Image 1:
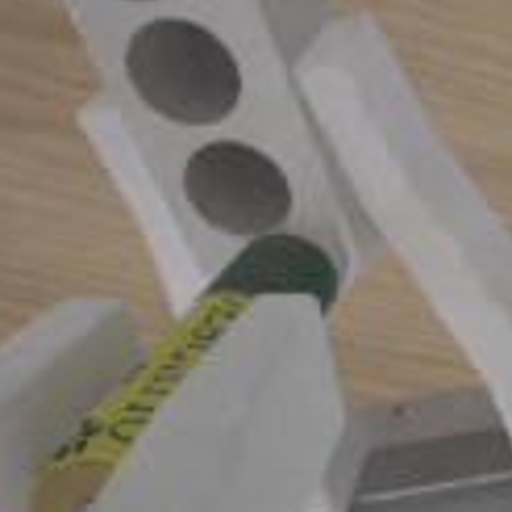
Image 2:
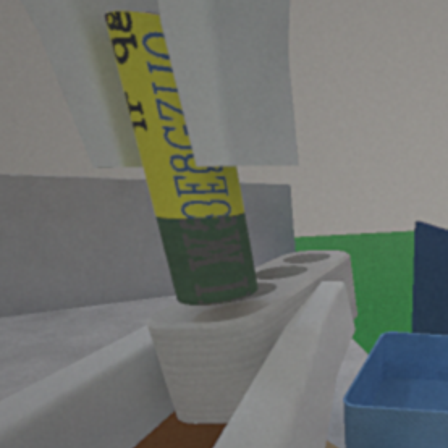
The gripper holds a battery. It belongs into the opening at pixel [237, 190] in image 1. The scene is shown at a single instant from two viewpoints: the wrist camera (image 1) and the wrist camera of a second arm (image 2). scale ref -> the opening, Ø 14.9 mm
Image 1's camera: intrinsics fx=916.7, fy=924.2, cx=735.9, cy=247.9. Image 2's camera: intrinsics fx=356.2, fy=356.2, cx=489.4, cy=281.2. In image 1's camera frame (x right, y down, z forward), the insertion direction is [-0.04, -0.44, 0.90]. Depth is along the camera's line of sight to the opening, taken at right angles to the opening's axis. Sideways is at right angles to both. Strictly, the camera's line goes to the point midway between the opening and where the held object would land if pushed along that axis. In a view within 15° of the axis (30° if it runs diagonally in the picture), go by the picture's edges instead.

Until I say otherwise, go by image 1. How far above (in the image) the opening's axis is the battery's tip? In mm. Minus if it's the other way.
-13.2
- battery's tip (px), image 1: (288, 276)
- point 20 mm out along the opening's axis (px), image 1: (164, 252)
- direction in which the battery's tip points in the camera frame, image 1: [-0.08, -0.44, 0.90]
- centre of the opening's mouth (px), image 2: (243, 291)
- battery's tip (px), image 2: (220, 294)
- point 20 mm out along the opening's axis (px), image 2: (225, 212)
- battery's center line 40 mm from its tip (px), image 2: (176, 89)
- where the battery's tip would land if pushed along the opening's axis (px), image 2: (224, 311)
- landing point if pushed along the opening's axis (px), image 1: (299, 264)
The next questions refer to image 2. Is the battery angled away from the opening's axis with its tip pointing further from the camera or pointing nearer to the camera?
further
